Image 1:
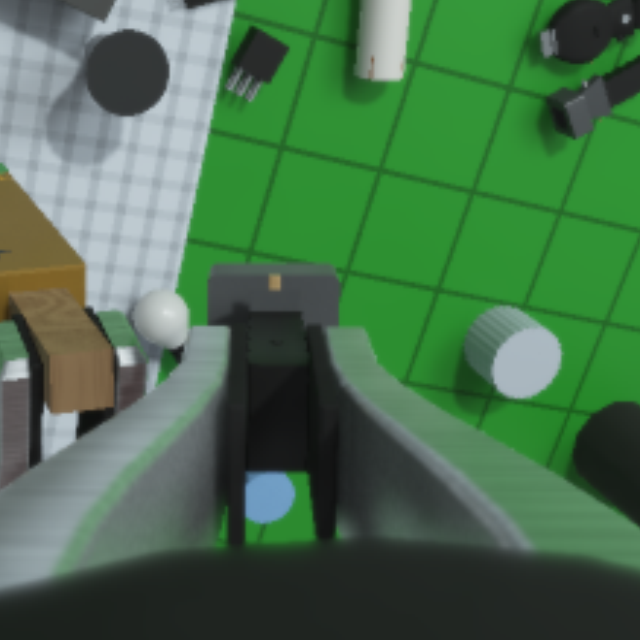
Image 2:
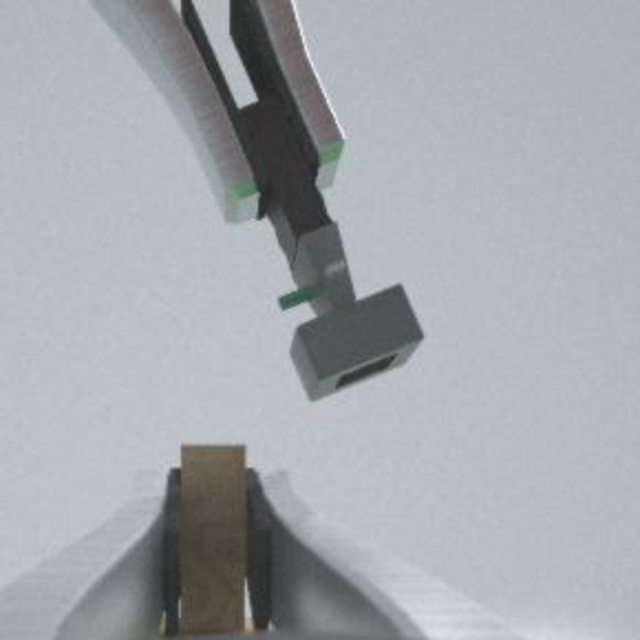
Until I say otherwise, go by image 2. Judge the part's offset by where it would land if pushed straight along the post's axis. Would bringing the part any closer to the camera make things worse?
No
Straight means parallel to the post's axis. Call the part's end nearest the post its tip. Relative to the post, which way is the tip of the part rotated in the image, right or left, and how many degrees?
Right, 23 degrees
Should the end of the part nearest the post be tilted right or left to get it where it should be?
left
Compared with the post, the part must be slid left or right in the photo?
Left
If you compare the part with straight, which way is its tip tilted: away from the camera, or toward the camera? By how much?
Toward the camera, 7 degrees
